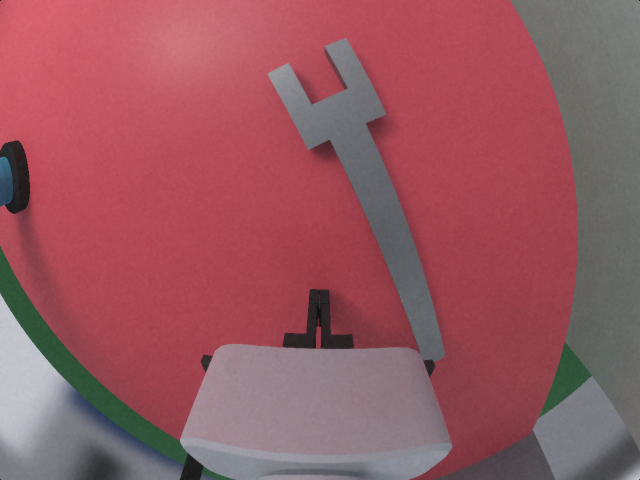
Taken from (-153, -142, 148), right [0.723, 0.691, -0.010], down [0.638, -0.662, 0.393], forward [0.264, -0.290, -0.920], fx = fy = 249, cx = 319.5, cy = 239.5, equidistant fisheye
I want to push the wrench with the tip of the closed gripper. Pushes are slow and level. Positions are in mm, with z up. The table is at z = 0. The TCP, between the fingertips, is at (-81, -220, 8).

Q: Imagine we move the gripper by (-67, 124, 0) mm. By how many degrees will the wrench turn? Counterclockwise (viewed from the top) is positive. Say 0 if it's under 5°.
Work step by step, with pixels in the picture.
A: The push goes from (319, 301) to (387, 90).
In the picture, it goes mostly up.
The center of mass is at (391, 232).
The push's line passes left of the center of mass.
Pushing up, left of the center of mass, turns it clockwise.
Answer: -19

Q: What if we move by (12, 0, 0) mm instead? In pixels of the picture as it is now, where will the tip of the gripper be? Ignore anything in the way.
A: (331, 310)

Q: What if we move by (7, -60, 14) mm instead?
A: (272, 358)

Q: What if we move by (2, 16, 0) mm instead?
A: (337, 289)
